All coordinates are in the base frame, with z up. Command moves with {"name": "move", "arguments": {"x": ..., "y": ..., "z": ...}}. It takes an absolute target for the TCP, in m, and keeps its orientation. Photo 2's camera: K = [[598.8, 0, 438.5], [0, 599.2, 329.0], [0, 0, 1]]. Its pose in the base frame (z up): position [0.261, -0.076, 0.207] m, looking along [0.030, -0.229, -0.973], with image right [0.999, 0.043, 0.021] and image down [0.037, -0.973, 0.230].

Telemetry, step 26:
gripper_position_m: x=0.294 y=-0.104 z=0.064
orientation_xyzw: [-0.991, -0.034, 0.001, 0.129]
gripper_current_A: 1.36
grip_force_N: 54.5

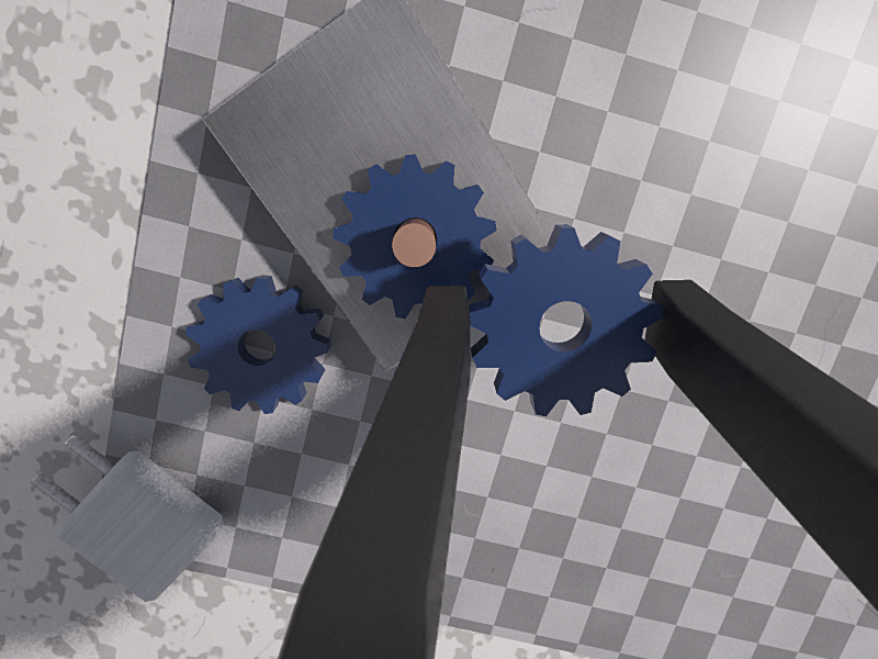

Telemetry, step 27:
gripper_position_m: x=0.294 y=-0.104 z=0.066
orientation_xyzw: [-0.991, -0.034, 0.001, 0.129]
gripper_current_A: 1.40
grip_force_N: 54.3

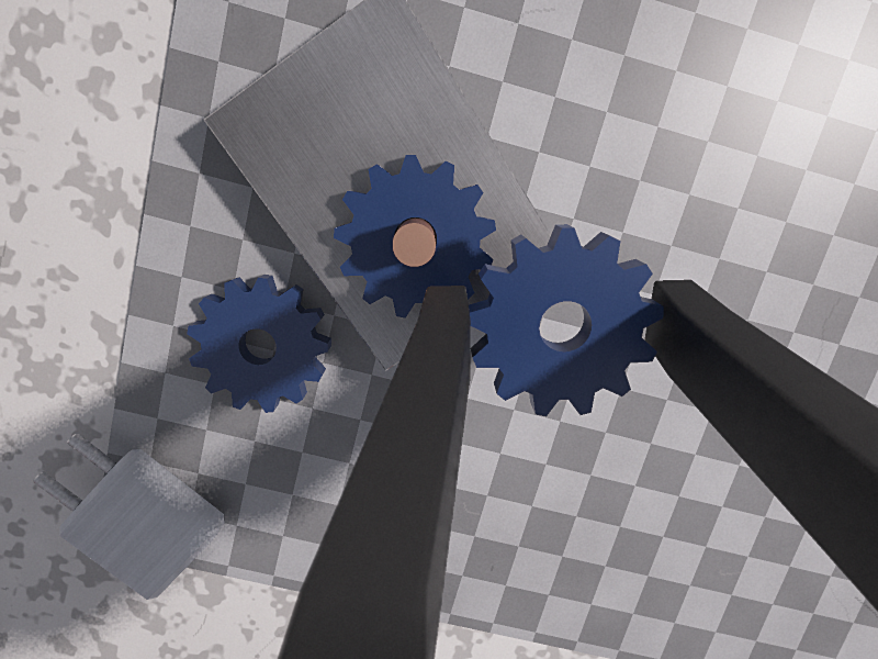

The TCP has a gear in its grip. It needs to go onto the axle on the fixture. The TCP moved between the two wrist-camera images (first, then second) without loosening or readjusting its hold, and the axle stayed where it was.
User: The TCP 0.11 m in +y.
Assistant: {"name": "move", "arguments": {"x": 0.294, "y": 0.006, "z": 0.066}}

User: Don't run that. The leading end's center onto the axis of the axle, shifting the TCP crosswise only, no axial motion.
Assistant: {"name": "move", "arguments": {"x": 0.258, "y": -0.089, "z": 0.066}}
